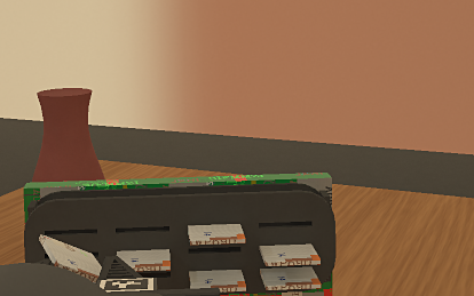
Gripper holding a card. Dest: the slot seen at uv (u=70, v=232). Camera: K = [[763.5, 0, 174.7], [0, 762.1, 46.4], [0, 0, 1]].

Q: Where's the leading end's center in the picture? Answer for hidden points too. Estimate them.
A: [65, 246]
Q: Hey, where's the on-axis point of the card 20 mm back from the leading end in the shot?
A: [77, 264]
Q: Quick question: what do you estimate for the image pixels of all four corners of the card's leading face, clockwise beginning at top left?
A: [40, 233], [91, 253], [89, 258], [38, 238]
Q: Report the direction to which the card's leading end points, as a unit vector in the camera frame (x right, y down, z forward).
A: [-0.36, -0.11, 0.93]
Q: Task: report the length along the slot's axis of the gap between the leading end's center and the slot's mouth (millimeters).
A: 33
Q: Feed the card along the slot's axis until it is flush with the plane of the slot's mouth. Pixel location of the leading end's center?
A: [73, 220]
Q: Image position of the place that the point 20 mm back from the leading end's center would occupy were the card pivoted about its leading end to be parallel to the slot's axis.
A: [59, 264]
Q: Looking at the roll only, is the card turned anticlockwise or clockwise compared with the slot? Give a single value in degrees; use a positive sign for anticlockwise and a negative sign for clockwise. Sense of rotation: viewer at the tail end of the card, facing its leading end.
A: -29
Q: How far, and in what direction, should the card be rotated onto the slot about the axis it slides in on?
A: 29 degrees counterclockwise
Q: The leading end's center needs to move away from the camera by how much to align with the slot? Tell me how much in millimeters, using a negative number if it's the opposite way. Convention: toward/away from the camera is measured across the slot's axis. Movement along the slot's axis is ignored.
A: 6
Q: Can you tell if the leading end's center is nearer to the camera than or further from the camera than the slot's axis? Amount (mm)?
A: 6 mm nearer
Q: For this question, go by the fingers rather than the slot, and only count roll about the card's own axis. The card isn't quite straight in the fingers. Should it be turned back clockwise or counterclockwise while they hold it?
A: It should be turned back counterclockwise, 30 degrees.
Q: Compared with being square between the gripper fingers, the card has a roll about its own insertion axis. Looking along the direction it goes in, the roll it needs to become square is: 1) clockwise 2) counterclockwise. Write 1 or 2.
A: 2
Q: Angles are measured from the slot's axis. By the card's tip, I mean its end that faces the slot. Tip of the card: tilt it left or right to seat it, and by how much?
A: Right by 19°
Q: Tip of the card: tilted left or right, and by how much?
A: Left by 19°
